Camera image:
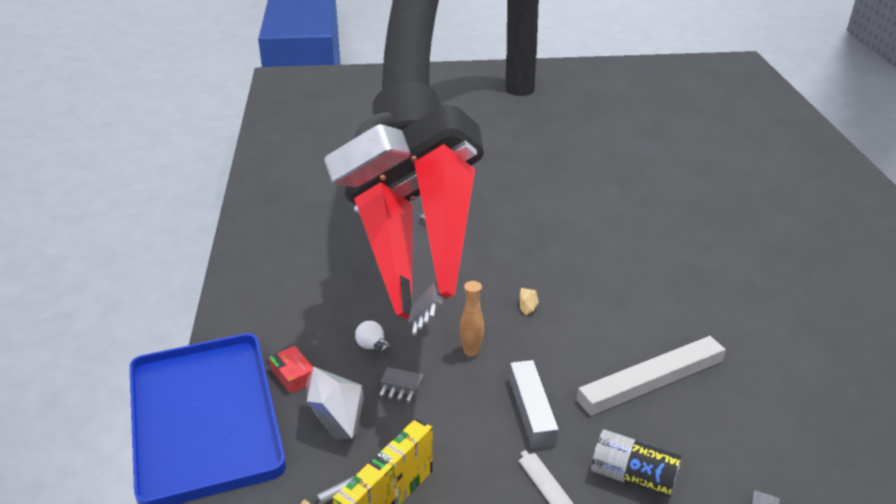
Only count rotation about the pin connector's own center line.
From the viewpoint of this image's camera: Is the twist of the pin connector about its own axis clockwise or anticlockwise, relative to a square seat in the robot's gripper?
Anticlockwise
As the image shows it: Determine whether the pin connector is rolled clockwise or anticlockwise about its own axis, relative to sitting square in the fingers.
Anticlockwise
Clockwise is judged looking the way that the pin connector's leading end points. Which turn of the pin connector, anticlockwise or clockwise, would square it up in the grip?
Anticlockwise
